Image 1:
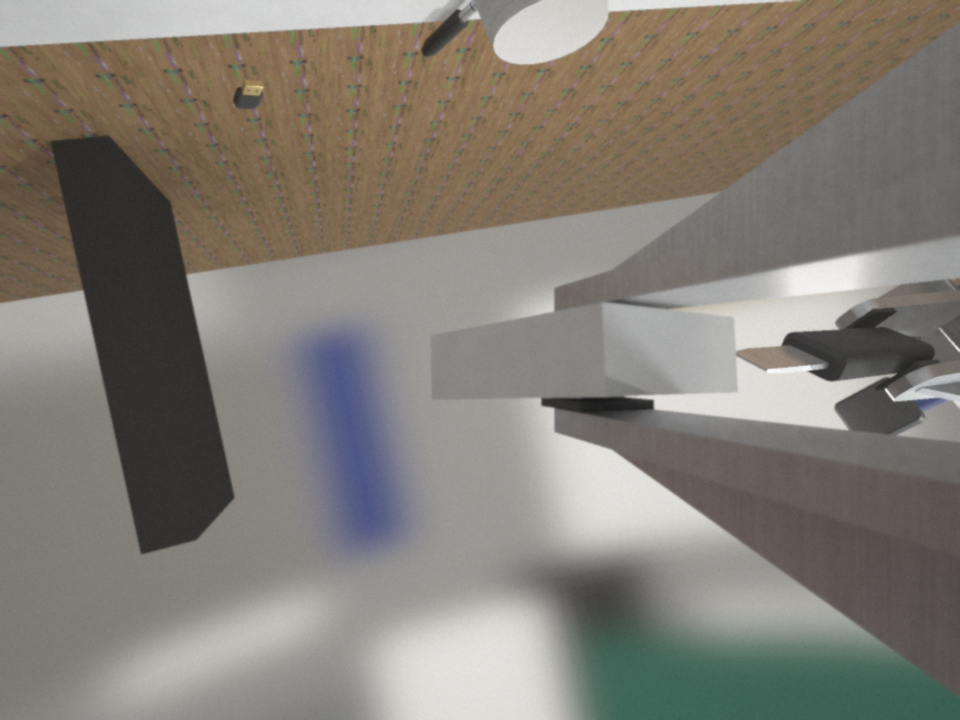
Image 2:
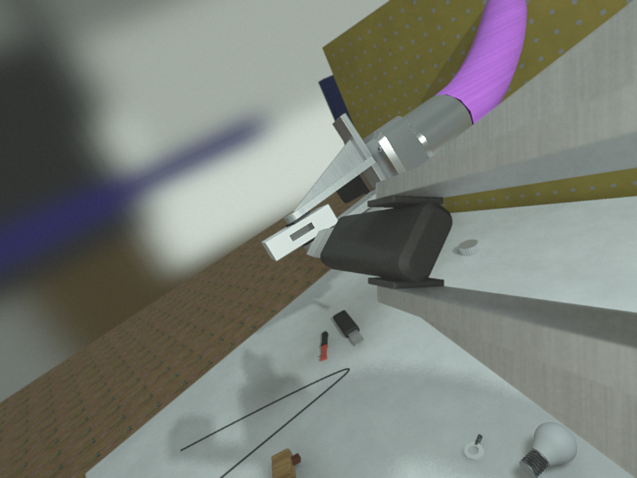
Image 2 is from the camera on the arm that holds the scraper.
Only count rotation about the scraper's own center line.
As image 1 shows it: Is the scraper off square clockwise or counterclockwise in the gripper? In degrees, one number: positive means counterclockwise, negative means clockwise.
30.0

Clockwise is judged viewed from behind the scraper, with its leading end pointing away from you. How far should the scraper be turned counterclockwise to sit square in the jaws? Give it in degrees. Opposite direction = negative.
30.0

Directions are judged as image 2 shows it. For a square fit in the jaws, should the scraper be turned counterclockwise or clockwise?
Counterclockwise
